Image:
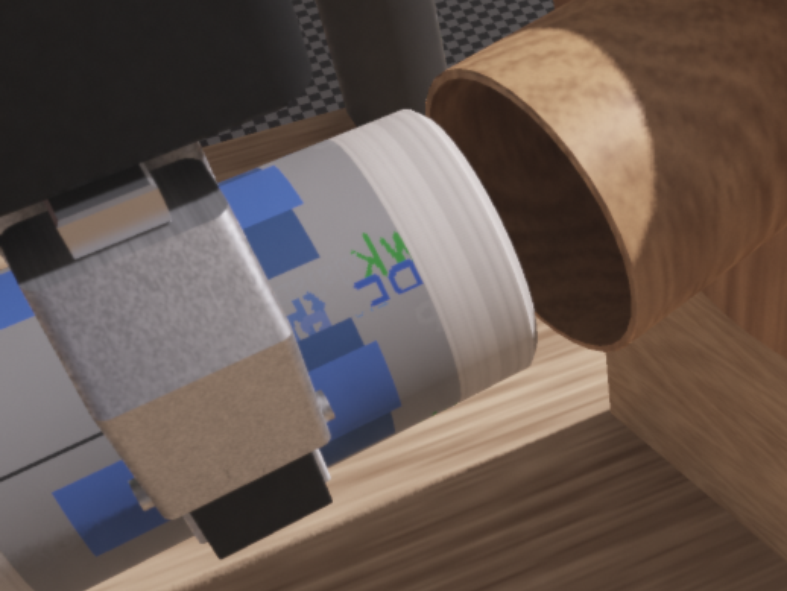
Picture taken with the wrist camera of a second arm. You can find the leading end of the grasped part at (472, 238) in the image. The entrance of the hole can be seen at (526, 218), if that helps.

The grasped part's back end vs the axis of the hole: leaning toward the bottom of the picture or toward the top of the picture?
up

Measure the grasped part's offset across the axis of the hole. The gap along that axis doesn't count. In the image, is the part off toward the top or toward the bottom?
Top

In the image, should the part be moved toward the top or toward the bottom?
Bottom

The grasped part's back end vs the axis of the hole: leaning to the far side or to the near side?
far side

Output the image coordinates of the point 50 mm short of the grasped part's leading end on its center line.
(220, 352)

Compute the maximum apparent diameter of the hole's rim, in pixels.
310 px

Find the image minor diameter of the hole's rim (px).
124 px

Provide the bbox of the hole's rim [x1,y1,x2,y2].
[430, 79, 631, 345]

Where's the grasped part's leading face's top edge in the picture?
(413, 119)

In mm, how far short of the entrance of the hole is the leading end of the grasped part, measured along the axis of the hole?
11 mm

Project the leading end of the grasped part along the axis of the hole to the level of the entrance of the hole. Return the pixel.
(518, 209)

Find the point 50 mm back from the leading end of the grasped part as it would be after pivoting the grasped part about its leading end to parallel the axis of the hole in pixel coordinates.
(245, 384)

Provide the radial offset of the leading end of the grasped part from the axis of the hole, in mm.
3 mm
